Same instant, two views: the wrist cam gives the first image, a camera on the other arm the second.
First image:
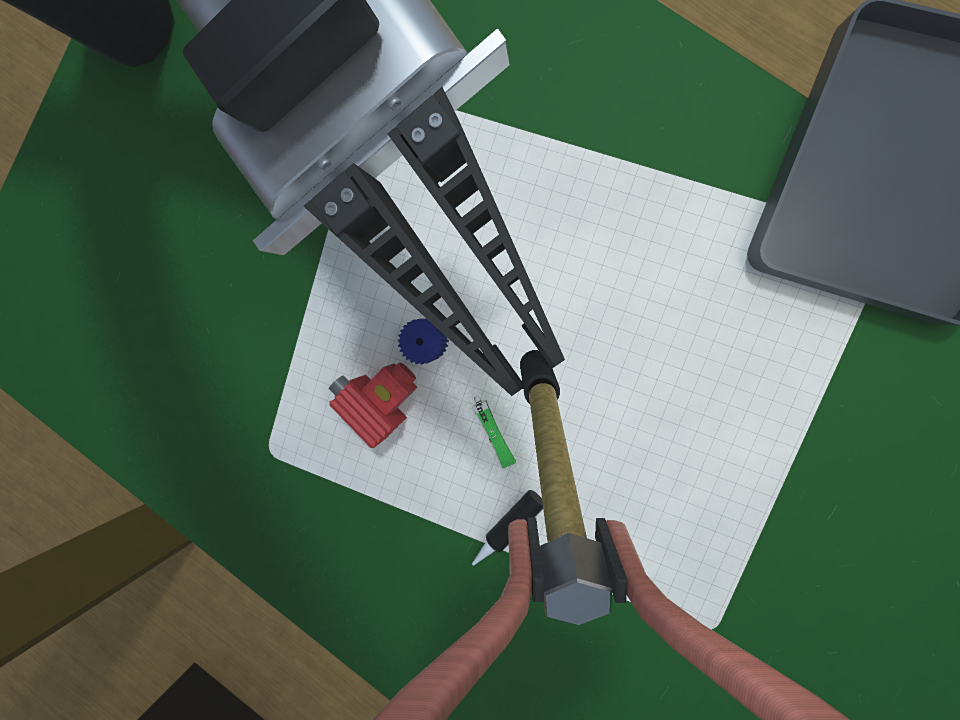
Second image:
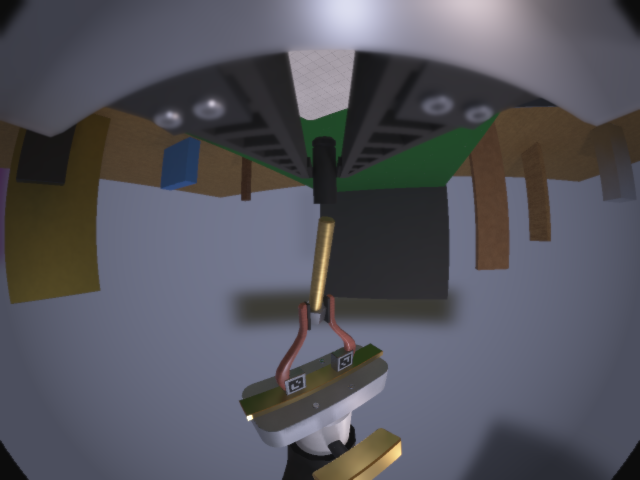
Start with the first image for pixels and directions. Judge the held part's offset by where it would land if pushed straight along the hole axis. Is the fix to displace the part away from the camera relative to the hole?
Yes
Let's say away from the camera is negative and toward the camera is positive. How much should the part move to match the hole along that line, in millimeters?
-2.6 mm
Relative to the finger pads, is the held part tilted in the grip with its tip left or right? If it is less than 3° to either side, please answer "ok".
ok
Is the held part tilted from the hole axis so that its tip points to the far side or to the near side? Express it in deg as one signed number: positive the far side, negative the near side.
-15
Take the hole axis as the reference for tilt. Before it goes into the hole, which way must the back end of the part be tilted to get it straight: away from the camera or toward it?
The back end must be tilted 15° toward the camera.
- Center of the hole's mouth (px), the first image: (541, 391)
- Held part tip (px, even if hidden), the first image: (542, 392)
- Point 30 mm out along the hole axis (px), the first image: (550, 425)
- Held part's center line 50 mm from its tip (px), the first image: (561, 507)
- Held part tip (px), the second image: (327, 218)
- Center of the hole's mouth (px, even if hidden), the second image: (325, 203)
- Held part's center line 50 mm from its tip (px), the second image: (317, 290)
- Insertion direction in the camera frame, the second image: [-0.02, -0.98, -0.21]
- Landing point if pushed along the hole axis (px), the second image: (326, 203)
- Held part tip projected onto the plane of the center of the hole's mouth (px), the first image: (540, 385)
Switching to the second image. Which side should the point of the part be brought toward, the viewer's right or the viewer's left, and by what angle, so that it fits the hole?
The viewer's left, 8°
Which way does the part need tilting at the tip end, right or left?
Left
